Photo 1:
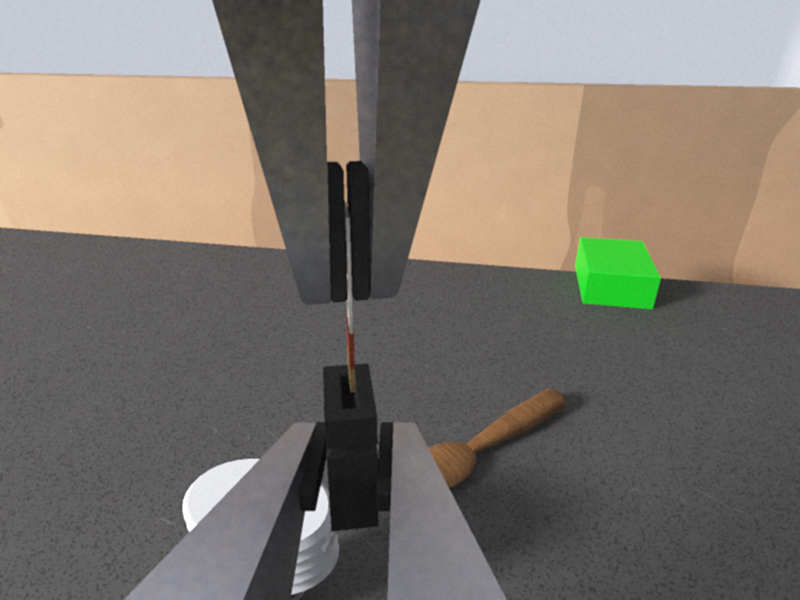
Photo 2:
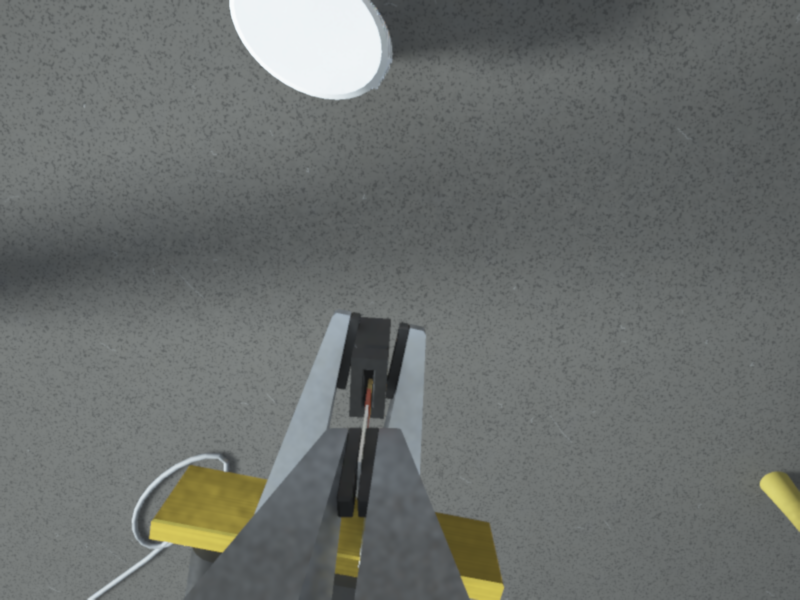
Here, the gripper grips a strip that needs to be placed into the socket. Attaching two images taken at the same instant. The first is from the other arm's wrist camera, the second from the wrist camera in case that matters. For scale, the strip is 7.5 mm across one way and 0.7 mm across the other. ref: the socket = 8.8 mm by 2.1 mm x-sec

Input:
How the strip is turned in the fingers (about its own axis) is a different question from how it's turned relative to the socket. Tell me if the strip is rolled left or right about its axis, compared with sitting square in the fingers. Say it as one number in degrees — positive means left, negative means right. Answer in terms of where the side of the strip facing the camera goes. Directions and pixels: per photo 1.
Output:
4
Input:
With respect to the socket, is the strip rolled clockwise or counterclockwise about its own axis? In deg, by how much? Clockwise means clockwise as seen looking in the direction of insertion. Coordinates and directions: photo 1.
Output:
0°
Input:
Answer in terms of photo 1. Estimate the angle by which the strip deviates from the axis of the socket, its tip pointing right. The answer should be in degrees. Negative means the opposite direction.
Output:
0
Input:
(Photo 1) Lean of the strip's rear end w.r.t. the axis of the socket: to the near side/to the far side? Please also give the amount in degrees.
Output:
0°
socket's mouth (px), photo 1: (348, 390)
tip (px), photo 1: (351, 377)
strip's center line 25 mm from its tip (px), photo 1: (346, 222)
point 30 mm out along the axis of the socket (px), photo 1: (341, 202)
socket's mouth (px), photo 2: (367, 388)
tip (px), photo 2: (369, 394)
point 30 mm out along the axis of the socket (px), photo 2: (354, 484)
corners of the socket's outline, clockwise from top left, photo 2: (363, 370), (373, 370), (371, 407), (362, 406)
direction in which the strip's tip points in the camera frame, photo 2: [0.01, -0.35, 0.94]
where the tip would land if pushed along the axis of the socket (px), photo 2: (370, 389)
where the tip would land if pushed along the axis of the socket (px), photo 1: (351, 389)
